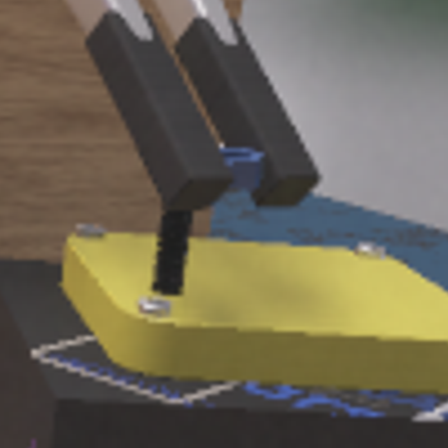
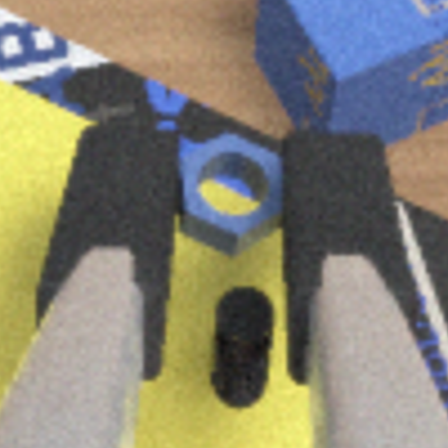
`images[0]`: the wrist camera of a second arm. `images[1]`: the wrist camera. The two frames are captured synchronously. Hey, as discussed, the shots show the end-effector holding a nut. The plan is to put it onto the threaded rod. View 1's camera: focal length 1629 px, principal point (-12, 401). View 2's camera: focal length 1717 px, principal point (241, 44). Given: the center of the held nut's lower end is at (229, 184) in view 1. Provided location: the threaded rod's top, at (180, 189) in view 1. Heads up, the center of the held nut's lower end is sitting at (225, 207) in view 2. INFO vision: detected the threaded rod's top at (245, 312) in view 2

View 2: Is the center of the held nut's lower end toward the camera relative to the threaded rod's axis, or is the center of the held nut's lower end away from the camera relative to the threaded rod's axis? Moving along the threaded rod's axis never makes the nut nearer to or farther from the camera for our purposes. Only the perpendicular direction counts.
away
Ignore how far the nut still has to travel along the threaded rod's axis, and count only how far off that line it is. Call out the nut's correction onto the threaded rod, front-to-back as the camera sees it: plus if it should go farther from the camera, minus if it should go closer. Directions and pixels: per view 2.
-9.6 mm
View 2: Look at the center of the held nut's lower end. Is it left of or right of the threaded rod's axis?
left
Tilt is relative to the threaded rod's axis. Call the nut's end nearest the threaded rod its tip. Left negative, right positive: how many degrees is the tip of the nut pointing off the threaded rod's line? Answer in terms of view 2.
-7°
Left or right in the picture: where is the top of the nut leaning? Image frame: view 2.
Right
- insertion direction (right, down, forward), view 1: [-0.10, 0.95, 0.31]
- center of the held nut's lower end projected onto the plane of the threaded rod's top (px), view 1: (227, 201)
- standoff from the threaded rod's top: 2.8 mm
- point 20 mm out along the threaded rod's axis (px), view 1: (196, 72)
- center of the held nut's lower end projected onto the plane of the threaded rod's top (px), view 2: (225, 220)
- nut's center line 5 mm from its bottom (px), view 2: (233, 183)
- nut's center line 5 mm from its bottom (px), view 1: (231, 155)
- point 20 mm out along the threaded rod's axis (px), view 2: (253, 218)
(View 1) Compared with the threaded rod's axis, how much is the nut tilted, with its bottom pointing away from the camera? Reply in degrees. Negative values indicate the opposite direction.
5
